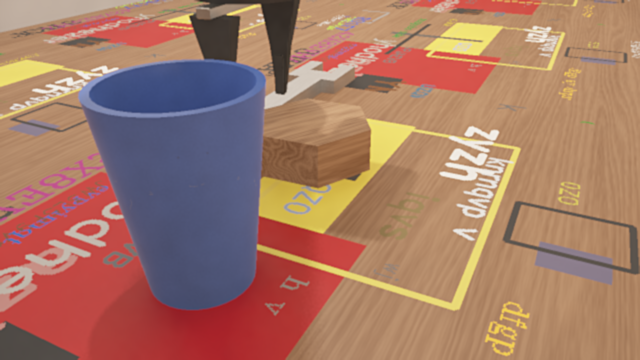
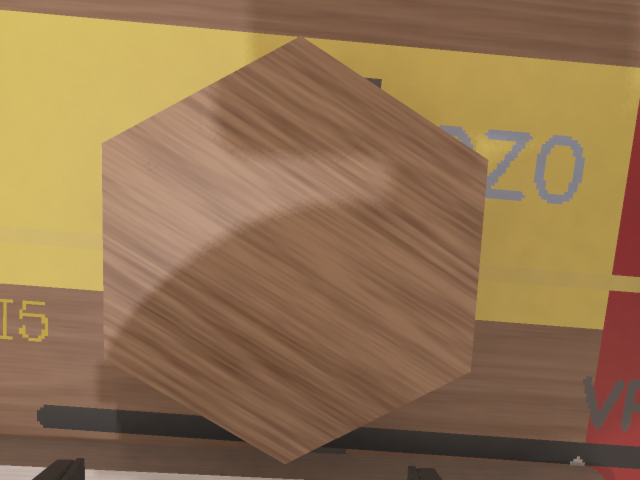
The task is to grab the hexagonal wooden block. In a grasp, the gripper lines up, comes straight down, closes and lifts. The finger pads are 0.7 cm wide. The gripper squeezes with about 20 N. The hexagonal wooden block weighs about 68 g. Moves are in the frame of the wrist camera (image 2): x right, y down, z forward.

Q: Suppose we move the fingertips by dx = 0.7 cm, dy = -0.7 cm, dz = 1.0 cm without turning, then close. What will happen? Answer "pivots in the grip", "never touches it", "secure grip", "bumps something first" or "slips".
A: slips
